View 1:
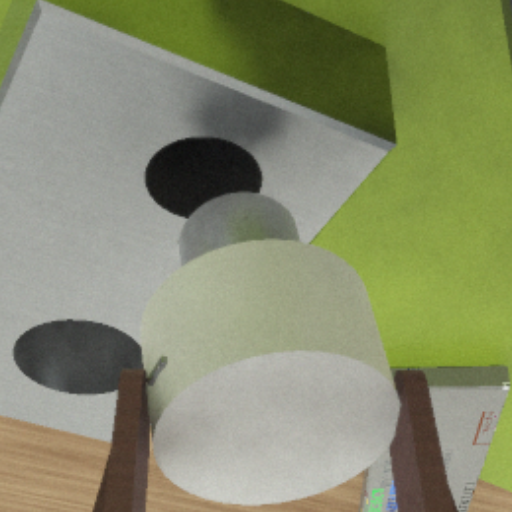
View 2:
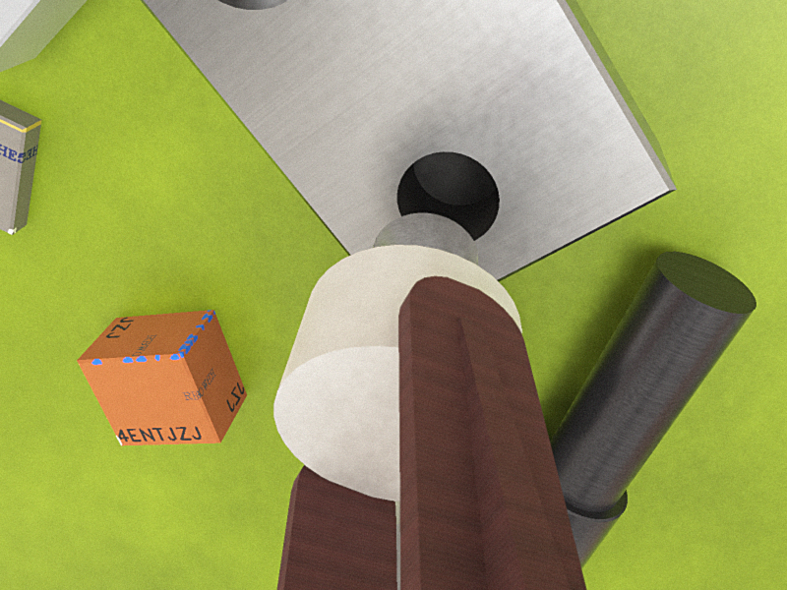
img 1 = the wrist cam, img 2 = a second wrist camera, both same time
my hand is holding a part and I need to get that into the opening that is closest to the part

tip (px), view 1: [237, 236]
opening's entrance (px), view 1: [203, 180]
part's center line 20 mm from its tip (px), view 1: [256, 329]
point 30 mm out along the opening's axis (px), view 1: [200, 328]
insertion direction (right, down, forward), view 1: [0.00, -0.85, 0.53]
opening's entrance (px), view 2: [447, 200]
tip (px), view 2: [425, 254]
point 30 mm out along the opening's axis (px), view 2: [423, 282]
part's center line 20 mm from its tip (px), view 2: [412, 333]
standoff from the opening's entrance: 12.2 mm
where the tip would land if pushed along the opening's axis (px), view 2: [435, 224]
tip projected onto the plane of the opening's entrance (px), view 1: [237, 179]
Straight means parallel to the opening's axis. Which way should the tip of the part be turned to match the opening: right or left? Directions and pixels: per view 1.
Right
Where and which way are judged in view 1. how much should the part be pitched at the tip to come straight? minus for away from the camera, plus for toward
+6°
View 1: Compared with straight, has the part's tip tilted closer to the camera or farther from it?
Farther from the camera.
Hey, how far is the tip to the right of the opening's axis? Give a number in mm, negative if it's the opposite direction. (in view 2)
-1.0
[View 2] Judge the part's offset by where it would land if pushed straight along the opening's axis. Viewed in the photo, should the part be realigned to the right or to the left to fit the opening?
Right
